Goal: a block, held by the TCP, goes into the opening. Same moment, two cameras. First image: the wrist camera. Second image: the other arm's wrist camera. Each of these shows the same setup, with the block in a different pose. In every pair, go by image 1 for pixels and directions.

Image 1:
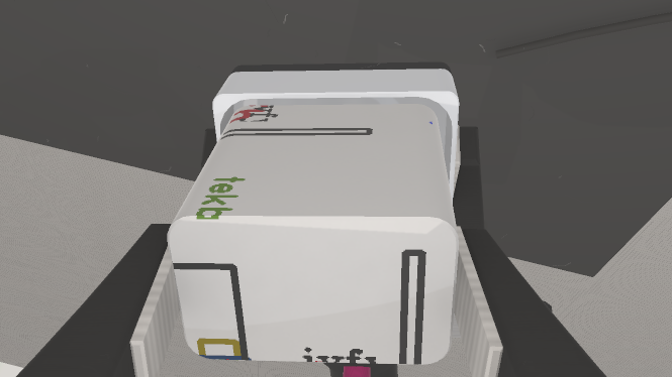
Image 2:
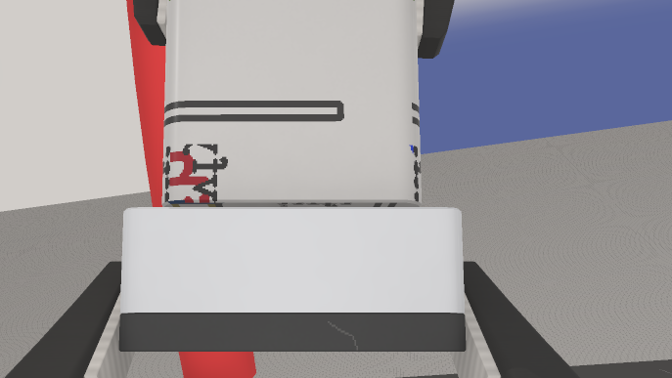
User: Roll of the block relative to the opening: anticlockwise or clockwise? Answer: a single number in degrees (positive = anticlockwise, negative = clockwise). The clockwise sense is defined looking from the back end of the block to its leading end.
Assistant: 0
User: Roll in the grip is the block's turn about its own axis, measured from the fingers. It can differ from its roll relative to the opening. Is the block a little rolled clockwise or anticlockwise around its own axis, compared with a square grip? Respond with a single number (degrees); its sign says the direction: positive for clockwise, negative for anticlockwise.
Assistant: -3
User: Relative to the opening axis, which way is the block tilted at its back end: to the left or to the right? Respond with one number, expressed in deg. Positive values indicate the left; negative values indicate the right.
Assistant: 0
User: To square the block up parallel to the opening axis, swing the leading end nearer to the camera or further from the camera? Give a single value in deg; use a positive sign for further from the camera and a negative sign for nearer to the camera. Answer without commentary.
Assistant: 0
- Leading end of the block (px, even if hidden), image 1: (334, 165)
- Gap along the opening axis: 2.8 mm

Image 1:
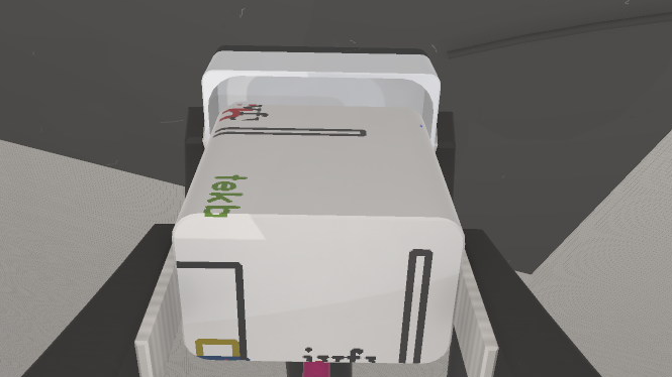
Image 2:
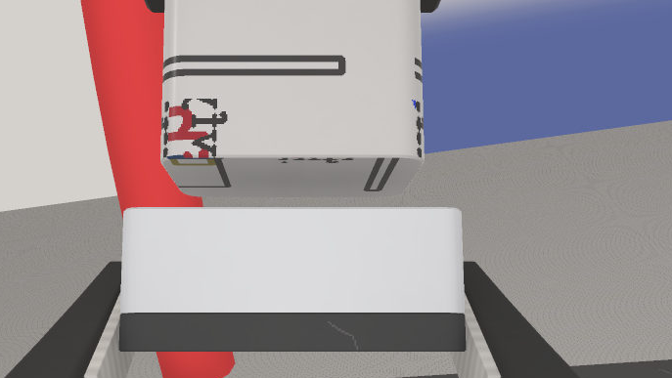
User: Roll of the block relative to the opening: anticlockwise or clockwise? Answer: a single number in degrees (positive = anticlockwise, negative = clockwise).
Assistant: 0
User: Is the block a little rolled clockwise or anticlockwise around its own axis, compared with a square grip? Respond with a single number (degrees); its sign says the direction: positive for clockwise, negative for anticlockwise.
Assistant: 0
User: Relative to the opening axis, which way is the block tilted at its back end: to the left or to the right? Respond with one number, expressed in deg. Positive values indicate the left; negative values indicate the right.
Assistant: 0
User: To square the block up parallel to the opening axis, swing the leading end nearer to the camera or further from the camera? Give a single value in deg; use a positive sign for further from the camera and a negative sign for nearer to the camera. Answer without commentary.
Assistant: 0
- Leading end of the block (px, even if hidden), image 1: (319, 166)
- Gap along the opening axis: 11.0 mm

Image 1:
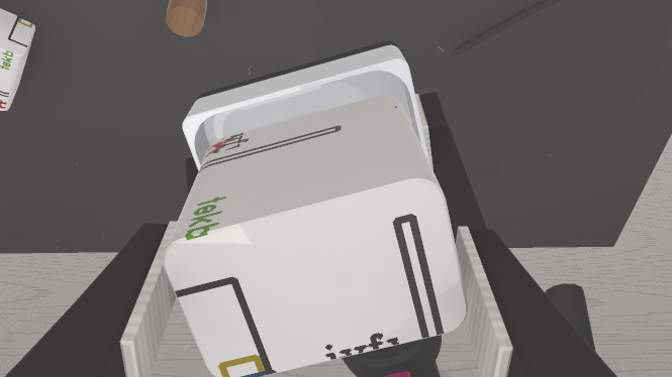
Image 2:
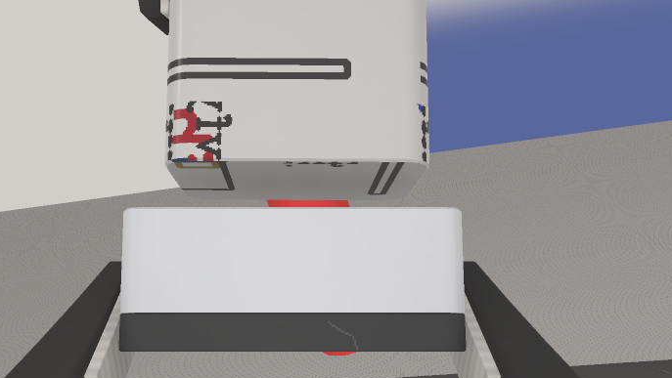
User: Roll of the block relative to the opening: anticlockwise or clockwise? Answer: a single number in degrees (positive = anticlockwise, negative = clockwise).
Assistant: 0
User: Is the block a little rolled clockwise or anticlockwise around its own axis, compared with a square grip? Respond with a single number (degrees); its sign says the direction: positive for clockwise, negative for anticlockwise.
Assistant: -16
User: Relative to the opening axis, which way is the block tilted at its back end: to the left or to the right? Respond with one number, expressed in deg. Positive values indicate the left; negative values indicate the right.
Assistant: 0
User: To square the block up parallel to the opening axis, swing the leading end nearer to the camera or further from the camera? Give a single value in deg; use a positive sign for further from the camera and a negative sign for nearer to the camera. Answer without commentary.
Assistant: 0
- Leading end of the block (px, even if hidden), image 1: (316, 176)
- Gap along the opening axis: 10.2 mm
